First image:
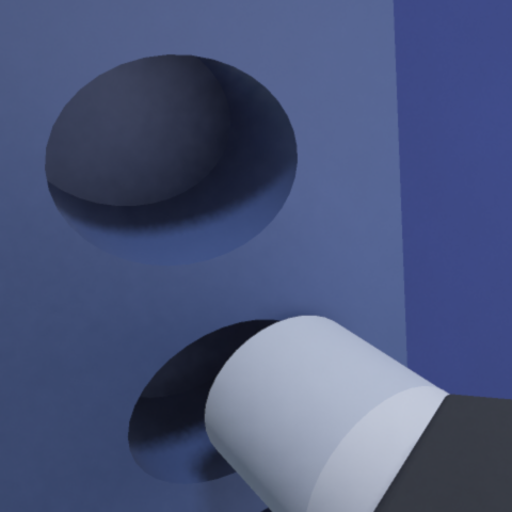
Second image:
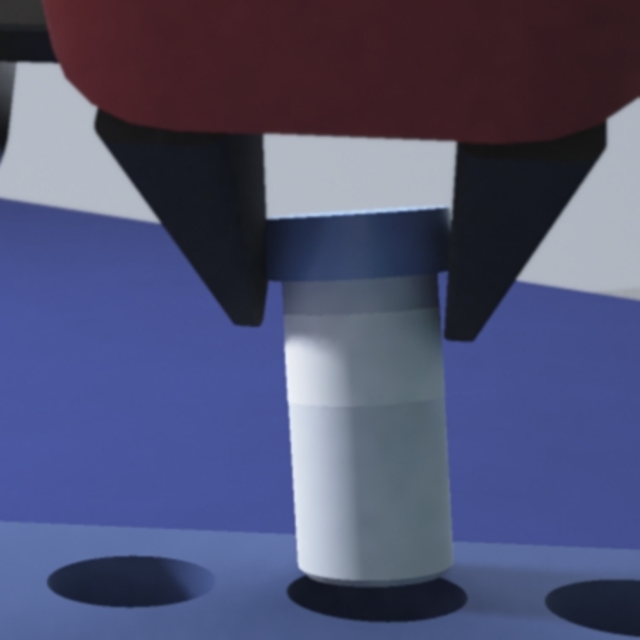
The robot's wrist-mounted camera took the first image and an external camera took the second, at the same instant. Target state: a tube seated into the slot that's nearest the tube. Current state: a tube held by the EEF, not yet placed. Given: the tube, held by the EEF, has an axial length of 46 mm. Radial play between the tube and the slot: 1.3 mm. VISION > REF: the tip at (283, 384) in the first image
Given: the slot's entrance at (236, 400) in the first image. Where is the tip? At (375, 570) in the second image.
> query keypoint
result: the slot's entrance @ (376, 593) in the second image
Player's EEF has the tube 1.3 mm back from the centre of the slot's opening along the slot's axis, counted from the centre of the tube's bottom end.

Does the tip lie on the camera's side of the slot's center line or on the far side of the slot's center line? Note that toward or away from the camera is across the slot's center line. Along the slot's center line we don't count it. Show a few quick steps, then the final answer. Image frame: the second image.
The second image: tip at (375, 570), slot at (376, 593)
The first image: tip at (283, 384), slot at (236, 400)
Let g be the gap along the axis, d the offset away from the second image's camera, and s the offset to the right in the second image
s ≈ -0.1 mm
In the second image it looks 2.8 mm out along the axis: 0.95 g + 0.31 d = 2.8
In the first image it looks 5.1 mm across the axis (right is positive): 0.97 d - 0.24 s = 5.1
Solving: g = 1.2 mm, d = 5.2 mm
Final answer: Far side

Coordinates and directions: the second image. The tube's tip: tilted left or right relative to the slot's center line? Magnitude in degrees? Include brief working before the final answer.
Tip at (375, 570)
30 mm back along its center line: (362, 335)
If it were straight, that would be at (375, 337)
The difference has a component of 13.0 px left
At about 8.17 px/mm, that's 13.0 / 8.17 = 1.6 mm
Its tail end leans asin(1.6 / 30) = 3° that way, so its tip points right
Final answer: Right, 3 degrees

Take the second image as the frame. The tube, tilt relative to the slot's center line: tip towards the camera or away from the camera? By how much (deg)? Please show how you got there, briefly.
Tip at (375, 570)
30 mm back along its center line: (362, 335)
If it were straight, that would be at (375, 337)
The difference has a component of 2.9 px away from the camera
At about 1.29 px/mm, that's 2.9 / 1.29 = 2.2 mm
Its tail end leans asin(2.2 / 30) = 4° that way, so its tip points towards the camera
Final answer: Towards, 4 degrees

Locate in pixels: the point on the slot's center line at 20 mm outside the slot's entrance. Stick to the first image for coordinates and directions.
(315, 504)

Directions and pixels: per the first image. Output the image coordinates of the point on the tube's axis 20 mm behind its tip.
(378, 463)

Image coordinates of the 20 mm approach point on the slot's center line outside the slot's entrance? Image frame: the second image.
(375, 435)

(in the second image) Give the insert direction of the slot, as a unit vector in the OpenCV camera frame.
[0.03, 0.99, 0.13]

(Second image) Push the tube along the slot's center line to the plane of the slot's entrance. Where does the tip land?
(375, 580)

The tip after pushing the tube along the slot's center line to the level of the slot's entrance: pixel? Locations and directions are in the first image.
(278, 379)

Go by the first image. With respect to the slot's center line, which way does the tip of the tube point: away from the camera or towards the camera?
Away

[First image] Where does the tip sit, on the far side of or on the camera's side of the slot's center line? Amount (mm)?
Far side, 1.4 mm

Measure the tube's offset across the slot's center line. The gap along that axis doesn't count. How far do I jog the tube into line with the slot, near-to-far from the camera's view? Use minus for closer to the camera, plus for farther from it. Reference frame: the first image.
-1.4 mm
